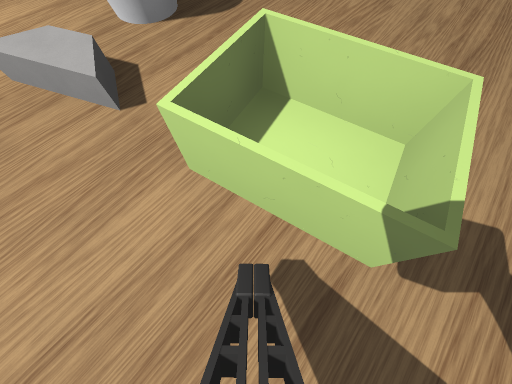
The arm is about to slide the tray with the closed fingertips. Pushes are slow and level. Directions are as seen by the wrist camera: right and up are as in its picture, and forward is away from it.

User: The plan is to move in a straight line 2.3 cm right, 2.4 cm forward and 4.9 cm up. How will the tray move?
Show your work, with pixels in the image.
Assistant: The push goes from [253, 274] to [299, 159].
In the image, it goes mostly up.
The center of mass is at [310, 137].
The push's line passes through the center of mass.
Pushing up, through the center of mass, slides it with almost no turn.
Answer: It slides along with almost no turn.
